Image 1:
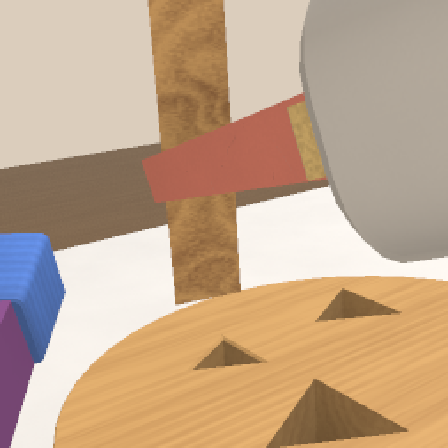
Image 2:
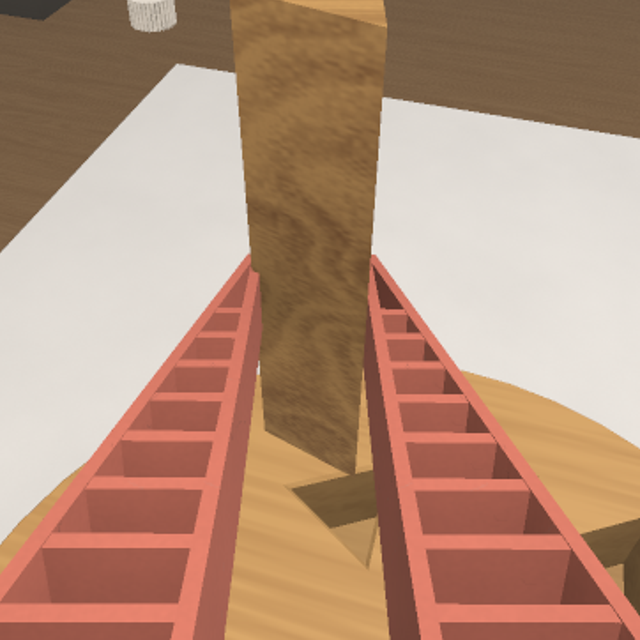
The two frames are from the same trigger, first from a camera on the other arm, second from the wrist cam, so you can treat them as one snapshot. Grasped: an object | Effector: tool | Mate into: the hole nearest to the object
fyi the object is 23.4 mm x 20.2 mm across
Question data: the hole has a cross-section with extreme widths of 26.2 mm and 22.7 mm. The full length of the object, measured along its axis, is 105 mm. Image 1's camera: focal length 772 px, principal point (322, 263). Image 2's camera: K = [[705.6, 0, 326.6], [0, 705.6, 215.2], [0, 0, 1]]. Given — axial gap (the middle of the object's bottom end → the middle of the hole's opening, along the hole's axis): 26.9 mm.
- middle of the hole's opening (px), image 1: (226, 355)
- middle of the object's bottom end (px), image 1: (202, 291)
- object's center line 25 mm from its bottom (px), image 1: (197, 223)
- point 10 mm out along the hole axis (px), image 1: (224, 330)
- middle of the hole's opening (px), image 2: (348, 502)
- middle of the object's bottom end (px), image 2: (323, 430)
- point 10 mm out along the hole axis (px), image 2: (349, 481)
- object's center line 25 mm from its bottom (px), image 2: (324, 362)
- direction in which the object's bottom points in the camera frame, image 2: [-0.01, 0.76, 0.65]
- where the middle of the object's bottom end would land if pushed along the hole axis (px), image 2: (321, 490)
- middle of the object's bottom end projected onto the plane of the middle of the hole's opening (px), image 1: (207, 360)
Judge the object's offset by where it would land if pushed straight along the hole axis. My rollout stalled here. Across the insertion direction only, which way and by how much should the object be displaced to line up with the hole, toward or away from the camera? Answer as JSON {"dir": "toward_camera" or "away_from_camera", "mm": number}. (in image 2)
{"dir": "toward_camera", "mm": 2.6}
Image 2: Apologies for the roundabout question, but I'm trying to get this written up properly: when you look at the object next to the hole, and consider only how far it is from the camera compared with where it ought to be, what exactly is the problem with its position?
It's too far from the camera
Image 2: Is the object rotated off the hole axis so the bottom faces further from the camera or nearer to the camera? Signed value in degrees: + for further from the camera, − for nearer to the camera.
0
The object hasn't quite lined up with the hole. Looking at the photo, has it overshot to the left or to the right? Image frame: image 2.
It has overshot to the left.
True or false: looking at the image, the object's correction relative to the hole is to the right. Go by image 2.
True
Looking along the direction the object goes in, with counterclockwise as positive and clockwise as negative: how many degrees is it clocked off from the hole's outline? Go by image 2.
16°
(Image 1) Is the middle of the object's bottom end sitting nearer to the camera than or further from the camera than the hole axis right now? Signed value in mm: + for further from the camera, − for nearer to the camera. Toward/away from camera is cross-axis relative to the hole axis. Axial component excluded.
-2.8
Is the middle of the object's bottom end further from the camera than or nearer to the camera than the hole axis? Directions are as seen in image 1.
nearer
